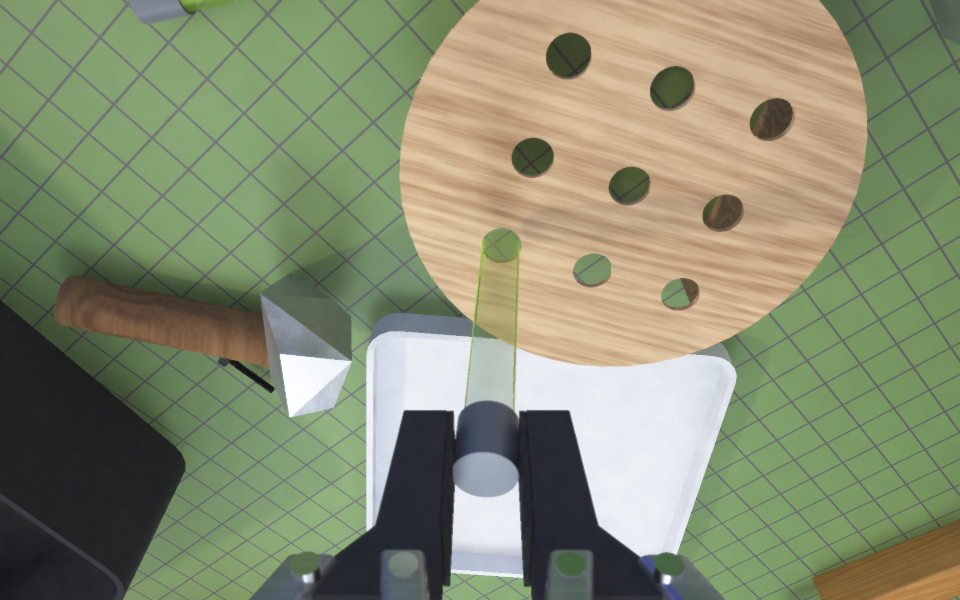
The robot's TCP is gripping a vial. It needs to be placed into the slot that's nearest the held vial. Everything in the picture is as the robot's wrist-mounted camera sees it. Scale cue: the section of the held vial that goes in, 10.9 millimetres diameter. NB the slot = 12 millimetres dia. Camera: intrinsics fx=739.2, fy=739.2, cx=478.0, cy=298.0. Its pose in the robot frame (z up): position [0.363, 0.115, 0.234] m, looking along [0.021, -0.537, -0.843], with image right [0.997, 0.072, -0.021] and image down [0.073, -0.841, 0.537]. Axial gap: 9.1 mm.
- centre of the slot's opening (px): [501, 245]
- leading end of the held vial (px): [500, 245]
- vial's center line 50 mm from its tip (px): [492, 358]
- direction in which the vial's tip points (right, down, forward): [0.06, -0.58, 0.81]
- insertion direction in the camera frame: [0.02, -0.54, 0.84]
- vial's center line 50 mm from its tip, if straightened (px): [501, 349]
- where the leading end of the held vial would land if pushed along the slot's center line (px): [500, 231]
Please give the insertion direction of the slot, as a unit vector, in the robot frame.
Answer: [0.00, 0.00, -1.00]
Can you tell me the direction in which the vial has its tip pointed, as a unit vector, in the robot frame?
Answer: [0.04, 0.06, -1.00]
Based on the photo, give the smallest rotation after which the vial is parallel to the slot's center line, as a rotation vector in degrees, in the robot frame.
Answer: [-3, 2, 0]
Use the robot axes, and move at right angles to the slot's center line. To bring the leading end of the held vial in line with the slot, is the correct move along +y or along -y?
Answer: -y
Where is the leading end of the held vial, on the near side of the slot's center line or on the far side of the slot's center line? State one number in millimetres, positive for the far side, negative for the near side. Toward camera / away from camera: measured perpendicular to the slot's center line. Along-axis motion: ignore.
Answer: -5.0
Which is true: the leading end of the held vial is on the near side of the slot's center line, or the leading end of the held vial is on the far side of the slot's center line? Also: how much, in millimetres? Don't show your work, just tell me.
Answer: near side, 5.0 mm
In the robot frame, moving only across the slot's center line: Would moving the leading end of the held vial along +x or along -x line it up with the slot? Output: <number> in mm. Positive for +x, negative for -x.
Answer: 0.7
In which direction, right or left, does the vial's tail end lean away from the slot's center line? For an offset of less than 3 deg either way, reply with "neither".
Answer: neither
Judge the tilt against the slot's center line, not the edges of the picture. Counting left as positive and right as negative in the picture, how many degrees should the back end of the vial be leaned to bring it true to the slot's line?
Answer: -2°
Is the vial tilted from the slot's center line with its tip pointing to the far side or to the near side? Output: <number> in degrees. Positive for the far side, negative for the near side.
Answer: -3
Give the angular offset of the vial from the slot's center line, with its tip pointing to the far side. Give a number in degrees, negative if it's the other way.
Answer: -3
